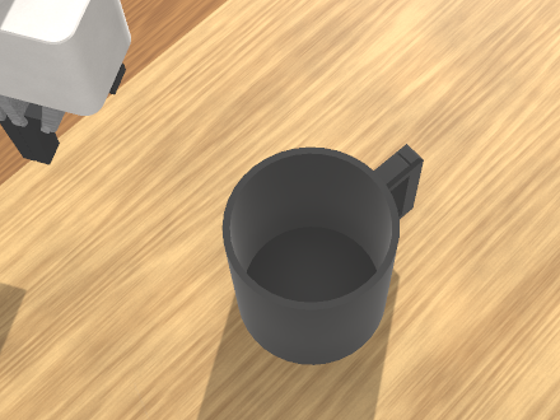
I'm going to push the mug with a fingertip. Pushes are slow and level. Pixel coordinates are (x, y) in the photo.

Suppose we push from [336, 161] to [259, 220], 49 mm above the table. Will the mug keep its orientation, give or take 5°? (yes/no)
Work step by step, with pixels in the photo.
In the photo, it goes mostly left.
The center of mass is at [320, 259]. Projected to the push's height, it's at [320, 251].
The push's line passes above the center of mass.
Pushing left, above the center of mass, turns it counterclockwise.
Answer: no
